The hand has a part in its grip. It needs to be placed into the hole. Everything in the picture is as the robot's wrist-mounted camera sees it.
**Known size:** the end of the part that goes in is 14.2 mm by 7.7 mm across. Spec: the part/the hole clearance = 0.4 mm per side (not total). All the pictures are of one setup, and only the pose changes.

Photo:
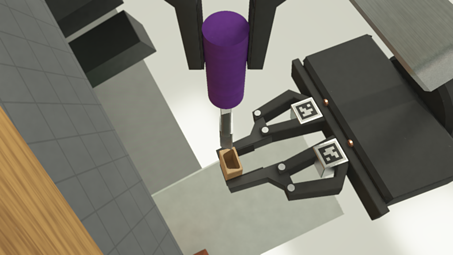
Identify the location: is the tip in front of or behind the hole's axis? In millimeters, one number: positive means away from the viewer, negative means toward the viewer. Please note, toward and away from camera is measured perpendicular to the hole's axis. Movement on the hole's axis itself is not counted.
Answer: 5.4

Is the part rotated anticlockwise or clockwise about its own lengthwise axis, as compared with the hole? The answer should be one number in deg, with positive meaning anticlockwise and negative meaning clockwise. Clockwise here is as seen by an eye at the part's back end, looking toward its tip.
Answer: -18
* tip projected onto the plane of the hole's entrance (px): (226, 152)

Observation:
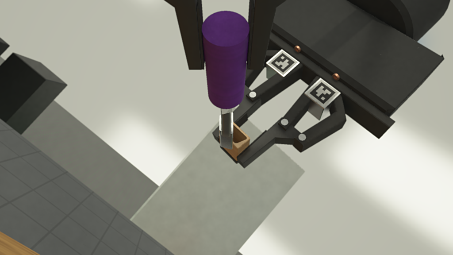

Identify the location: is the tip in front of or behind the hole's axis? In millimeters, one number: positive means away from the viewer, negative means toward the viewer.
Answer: -4.4

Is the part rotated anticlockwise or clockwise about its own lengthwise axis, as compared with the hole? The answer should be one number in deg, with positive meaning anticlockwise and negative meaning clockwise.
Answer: -42
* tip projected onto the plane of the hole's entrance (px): (226, 140)

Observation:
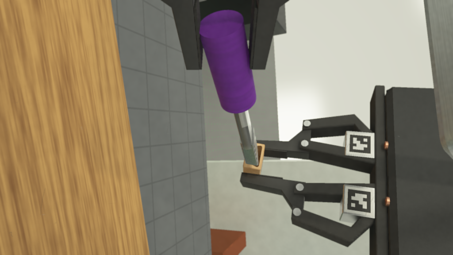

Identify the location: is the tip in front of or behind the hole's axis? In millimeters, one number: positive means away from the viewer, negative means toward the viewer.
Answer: -5.9

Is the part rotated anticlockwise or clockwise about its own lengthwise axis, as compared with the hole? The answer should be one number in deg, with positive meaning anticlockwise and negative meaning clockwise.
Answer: 13
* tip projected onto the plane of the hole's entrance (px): (251, 163)

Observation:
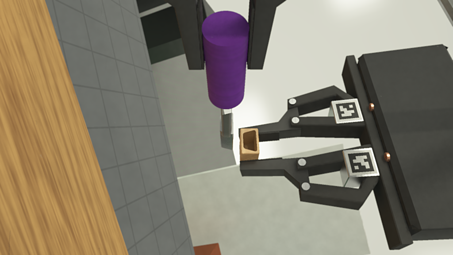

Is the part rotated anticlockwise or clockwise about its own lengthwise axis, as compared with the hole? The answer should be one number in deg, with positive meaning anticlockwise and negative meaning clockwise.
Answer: -1
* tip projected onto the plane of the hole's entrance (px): (226, 140)

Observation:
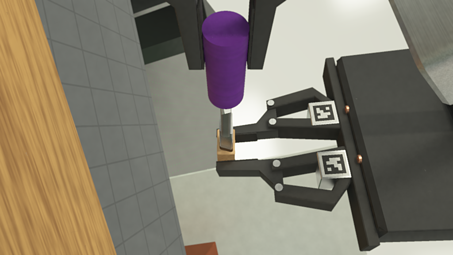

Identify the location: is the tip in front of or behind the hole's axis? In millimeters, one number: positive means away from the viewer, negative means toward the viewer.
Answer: 0.0

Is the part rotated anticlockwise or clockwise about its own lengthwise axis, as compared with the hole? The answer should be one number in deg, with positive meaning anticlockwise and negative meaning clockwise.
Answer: 0
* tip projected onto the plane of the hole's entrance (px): (226, 141)

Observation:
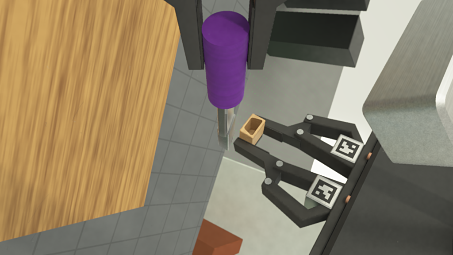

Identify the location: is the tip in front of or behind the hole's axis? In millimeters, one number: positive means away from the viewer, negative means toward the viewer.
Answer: -23.9

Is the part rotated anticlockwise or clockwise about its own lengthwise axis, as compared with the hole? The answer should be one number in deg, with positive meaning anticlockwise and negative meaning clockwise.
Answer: 18
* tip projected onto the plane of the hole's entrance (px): (226, 153)
